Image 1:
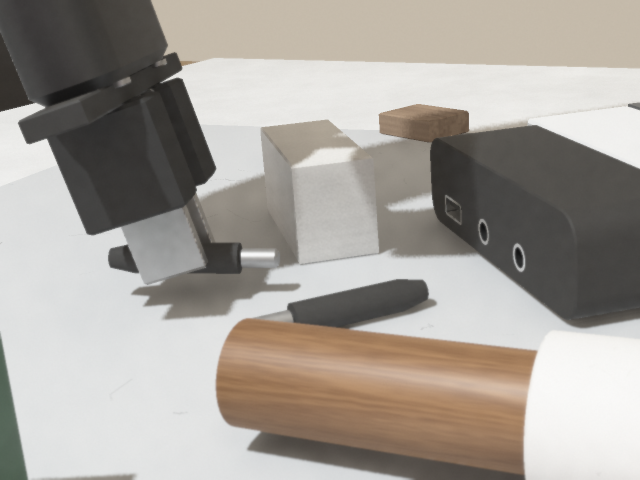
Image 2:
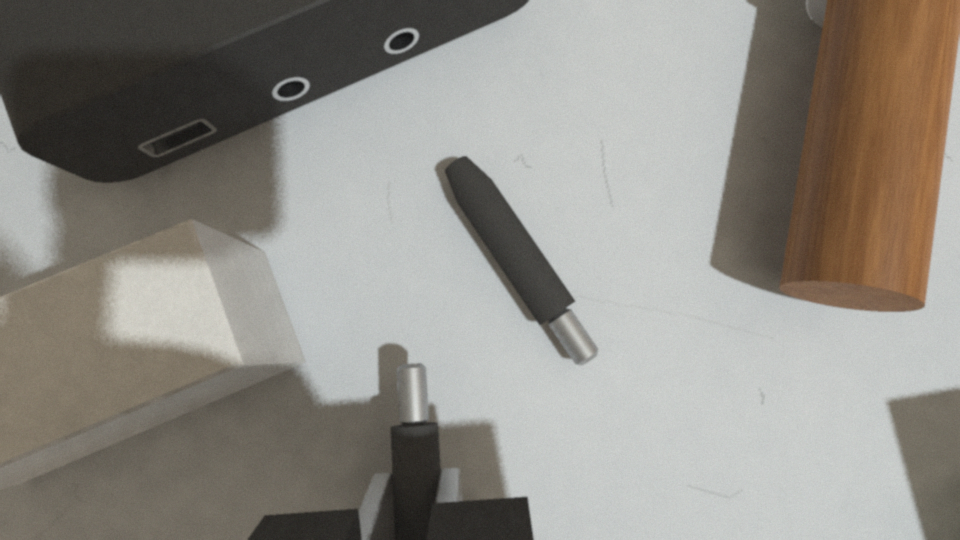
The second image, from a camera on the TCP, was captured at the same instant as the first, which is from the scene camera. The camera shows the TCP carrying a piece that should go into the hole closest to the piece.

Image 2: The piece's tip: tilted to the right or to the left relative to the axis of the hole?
right
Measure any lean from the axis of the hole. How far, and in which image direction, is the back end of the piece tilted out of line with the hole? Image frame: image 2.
21° to the left
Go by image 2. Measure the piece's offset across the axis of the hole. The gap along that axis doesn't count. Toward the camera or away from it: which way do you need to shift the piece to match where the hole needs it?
Away
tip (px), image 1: (278, 258)
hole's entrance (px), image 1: (483, 231)
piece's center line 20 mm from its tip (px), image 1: (208, 258)
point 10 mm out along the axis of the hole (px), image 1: (451, 236)
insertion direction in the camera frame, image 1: [0.97, -0.14, 0.21]
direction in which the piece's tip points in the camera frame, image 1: [0.99, 0.00, -0.12]
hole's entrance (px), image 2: (291, 89)
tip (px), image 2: (411, 363)
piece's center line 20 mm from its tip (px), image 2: (417, 476)
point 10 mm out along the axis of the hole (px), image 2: (309, 131)
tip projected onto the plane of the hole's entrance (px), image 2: (289, 85)
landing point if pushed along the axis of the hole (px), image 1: (483, 227)
